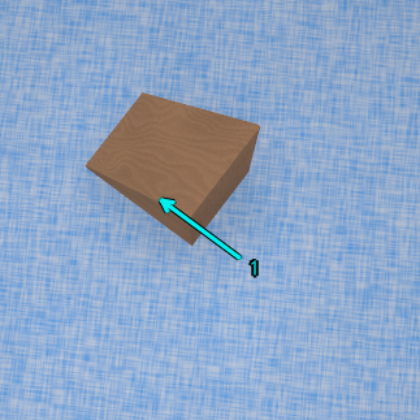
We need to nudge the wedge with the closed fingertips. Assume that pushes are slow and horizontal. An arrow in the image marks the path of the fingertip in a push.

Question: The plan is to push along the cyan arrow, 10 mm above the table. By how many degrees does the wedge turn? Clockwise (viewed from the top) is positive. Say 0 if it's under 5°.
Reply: 35
